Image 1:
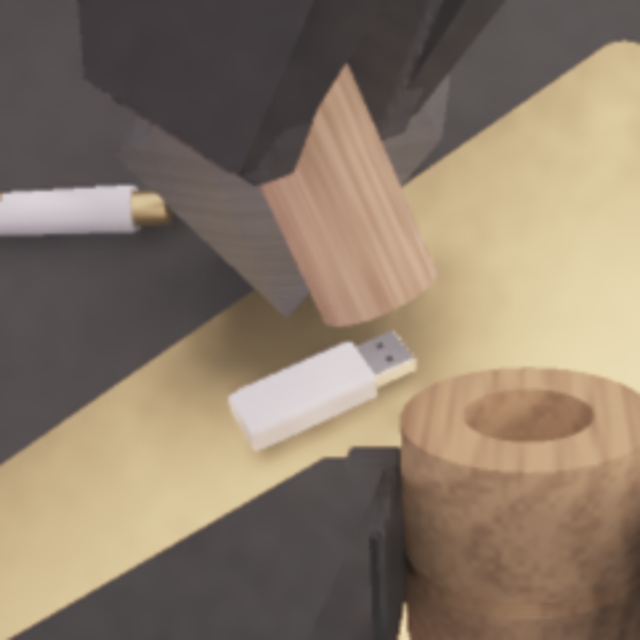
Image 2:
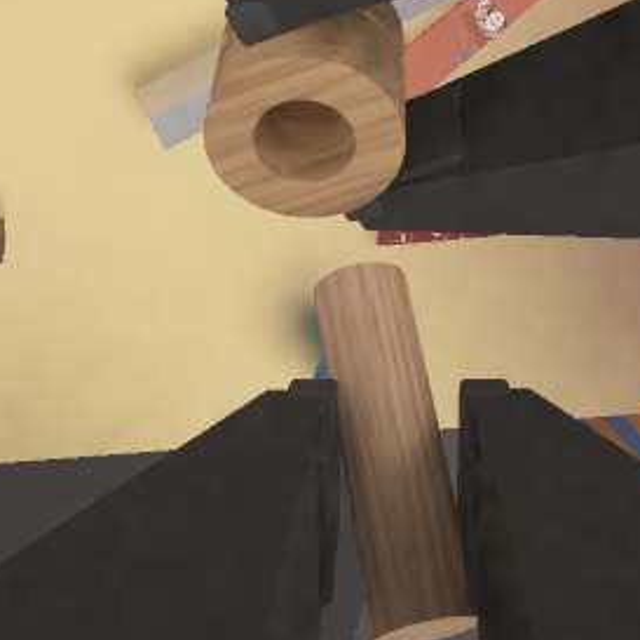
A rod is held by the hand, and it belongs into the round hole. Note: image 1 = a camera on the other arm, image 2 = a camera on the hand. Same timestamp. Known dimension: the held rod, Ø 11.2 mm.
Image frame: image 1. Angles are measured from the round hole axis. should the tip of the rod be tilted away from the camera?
no

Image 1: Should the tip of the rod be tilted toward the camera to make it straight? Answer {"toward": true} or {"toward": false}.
{"toward": true}

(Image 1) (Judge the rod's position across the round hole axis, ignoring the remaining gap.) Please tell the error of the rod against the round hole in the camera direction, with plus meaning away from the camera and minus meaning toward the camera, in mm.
-1 mm

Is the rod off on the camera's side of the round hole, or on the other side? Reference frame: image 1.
the camera's side

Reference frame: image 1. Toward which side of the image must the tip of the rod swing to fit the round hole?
Left
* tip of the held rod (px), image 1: (380, 294)
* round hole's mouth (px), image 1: (528, 414)
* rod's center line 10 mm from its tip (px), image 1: (336, 197)
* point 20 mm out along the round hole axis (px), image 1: (528, 212)
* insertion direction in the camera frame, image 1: [0.00, 0.96, 0.29]
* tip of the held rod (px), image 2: (359, 285)
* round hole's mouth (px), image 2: (304, 142)
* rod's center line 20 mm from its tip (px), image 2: (391, 445)
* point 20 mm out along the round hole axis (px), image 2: (292, 256)
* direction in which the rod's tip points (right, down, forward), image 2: [-0.20, -0.84, 0.51]
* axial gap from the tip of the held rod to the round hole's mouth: 13 mm
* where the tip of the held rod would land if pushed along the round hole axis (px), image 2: (362, 215)
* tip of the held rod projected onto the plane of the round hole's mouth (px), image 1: (384, 421)

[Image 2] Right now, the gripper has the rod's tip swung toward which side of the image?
Left
